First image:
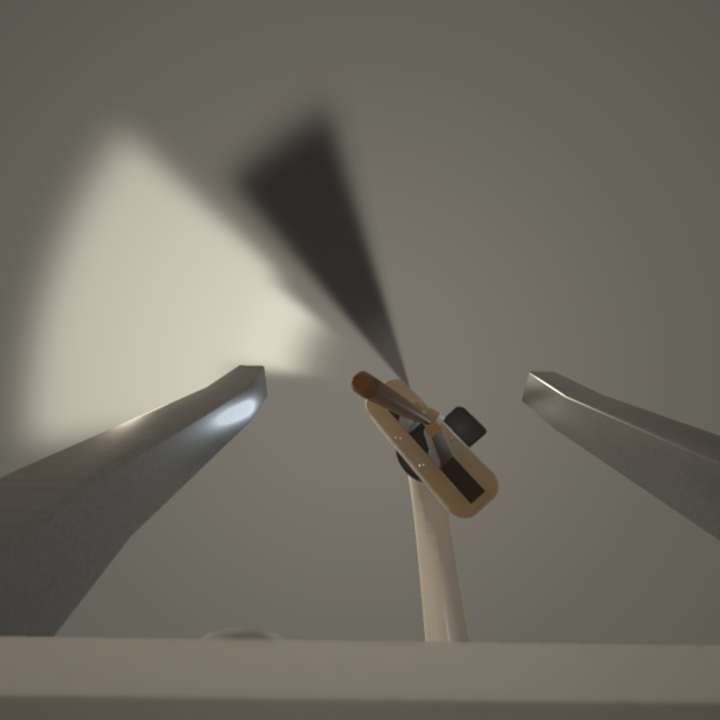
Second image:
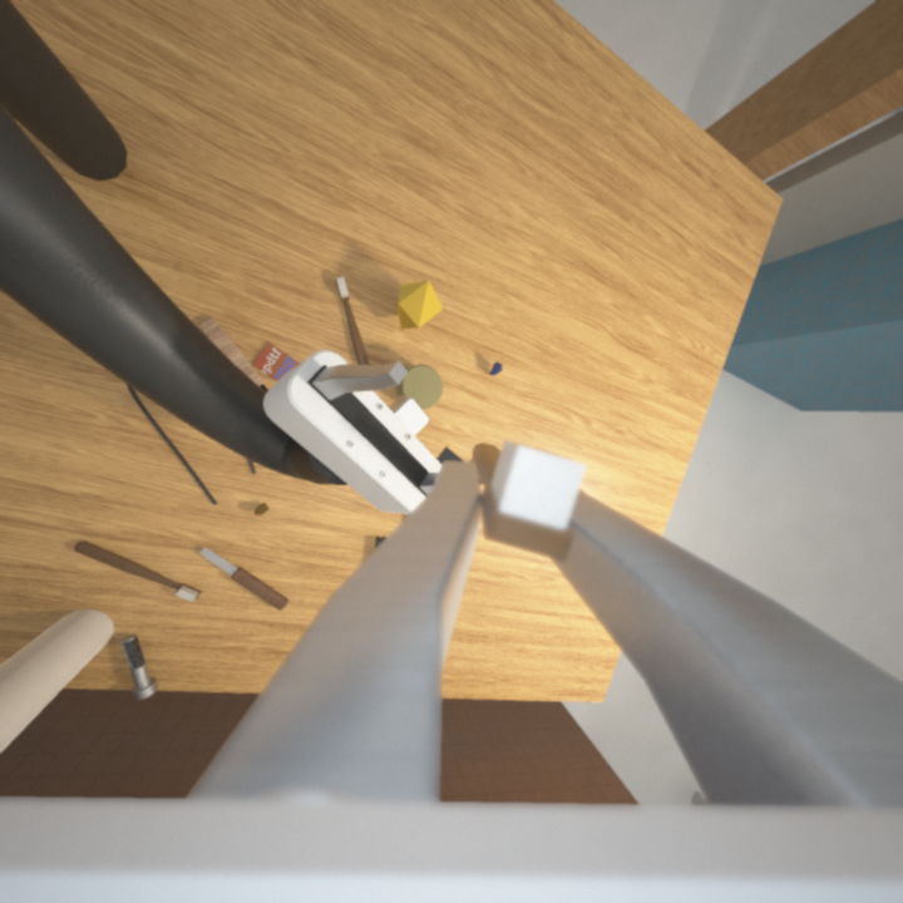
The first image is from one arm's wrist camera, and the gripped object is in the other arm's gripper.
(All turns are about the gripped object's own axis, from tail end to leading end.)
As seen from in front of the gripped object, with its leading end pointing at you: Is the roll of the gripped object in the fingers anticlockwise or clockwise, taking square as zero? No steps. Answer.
Anticlockwise
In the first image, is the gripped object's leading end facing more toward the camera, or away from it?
Toward
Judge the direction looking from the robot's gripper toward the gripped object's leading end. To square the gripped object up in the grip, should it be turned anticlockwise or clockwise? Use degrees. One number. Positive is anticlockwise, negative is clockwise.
14.3
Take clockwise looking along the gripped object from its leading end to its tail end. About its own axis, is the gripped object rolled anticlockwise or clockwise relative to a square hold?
Anticlockwise
